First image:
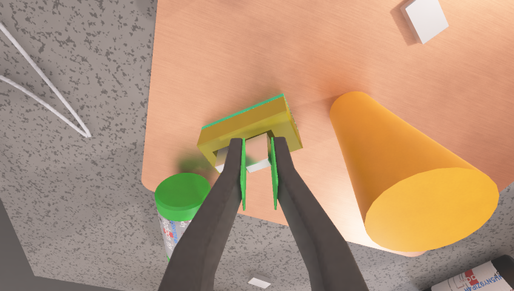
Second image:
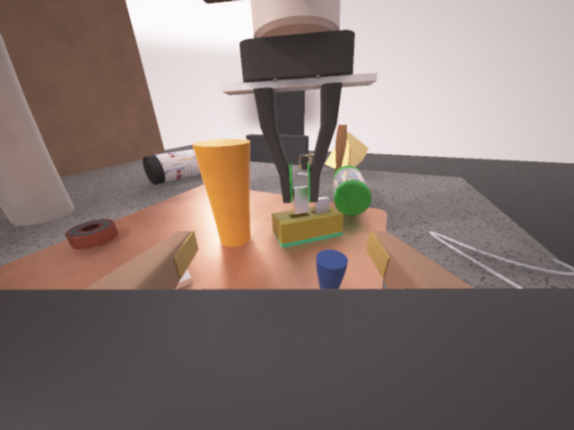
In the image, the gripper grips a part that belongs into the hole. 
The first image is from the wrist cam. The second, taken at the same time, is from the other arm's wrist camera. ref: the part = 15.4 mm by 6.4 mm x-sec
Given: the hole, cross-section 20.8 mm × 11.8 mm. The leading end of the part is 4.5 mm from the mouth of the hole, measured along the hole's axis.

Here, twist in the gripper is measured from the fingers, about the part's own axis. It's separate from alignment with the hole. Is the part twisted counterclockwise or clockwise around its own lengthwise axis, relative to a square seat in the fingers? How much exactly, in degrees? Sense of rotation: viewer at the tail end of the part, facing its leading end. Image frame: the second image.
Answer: 23.2° counterclockwise

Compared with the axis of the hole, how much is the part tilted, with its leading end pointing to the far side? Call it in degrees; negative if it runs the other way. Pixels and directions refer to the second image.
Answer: 0.3

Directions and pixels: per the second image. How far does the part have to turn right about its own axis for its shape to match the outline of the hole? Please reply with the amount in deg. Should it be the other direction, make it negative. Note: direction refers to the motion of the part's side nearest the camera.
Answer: 0.0

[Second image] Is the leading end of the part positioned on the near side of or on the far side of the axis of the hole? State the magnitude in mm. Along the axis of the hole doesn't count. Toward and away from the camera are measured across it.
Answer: 4.6 mm to the near side

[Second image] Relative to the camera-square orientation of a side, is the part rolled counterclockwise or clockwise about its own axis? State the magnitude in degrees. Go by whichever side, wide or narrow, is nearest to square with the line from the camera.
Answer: Unclear from this view: somewhere between 1.0° clockwise and 31.0° counterclockwise. A closer look or another angle would help.
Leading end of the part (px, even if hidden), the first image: (257, 139)
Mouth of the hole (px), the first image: (260, 140)
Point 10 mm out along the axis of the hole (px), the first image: (261, 149)
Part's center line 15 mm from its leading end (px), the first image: (258, 153)
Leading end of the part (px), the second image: (300, 212)
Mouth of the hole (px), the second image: (299, 215)
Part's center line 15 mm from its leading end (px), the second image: (300, 198)
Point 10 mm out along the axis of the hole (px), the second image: (298, 206)
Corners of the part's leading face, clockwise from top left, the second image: (293, 212), (306, 210), (308, 212), (295, 214)
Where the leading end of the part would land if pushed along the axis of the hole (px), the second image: (301, 216)
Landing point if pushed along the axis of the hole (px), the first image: (257, 135)

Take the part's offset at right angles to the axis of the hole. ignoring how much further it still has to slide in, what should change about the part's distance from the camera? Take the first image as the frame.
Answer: make it farther

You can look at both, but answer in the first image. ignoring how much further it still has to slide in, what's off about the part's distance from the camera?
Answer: it's too close

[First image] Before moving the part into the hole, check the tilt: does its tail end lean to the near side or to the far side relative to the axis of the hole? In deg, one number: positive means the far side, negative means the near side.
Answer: -0.3
